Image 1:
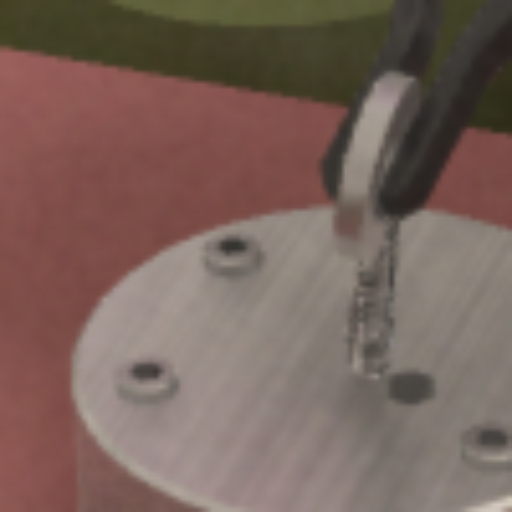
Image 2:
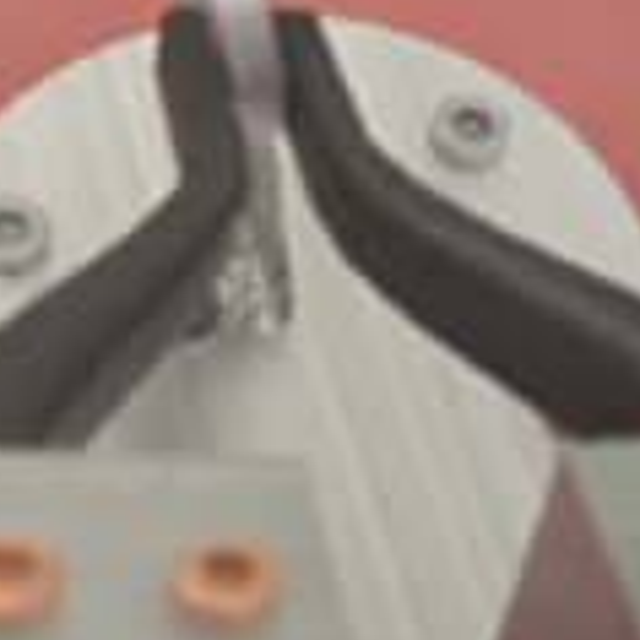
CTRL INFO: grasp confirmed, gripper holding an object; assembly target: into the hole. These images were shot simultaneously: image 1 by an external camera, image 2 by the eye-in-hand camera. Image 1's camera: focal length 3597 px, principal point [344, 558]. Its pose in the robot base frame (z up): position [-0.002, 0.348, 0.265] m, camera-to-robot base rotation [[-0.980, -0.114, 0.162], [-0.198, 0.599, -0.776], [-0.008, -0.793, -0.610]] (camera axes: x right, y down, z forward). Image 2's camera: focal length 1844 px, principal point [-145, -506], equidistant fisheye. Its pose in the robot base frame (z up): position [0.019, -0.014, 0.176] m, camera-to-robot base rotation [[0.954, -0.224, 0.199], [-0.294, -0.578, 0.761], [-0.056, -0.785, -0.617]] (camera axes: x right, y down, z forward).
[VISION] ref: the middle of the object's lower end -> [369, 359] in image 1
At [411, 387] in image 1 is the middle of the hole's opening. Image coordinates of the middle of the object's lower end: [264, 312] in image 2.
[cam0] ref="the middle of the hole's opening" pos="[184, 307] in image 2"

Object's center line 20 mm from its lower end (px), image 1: [374, 240]
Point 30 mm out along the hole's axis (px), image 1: [412, 142]
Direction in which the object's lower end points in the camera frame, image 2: [0.23, 0.90, 0.38]
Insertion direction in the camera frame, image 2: [0.06, 0.78, 0.62]
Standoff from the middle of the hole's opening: 0.9 mm
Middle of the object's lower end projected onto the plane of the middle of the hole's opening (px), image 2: [262, 317]
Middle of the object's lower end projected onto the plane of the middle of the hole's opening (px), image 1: [369, 366]
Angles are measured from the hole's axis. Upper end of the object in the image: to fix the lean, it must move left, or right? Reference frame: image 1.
left
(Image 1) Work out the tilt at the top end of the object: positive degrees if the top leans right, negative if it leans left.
+2°
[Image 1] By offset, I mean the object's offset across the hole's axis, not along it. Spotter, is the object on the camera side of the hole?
No
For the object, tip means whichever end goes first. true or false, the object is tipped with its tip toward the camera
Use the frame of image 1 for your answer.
false
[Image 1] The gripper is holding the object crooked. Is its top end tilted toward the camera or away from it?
toward
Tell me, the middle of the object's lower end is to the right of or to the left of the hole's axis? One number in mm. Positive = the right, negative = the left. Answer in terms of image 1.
-4.5
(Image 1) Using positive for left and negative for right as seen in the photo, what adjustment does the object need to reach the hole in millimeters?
-4.5 mm
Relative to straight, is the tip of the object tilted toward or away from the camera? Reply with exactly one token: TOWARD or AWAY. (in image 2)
TOWARD
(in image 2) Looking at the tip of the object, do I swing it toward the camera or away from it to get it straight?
Away
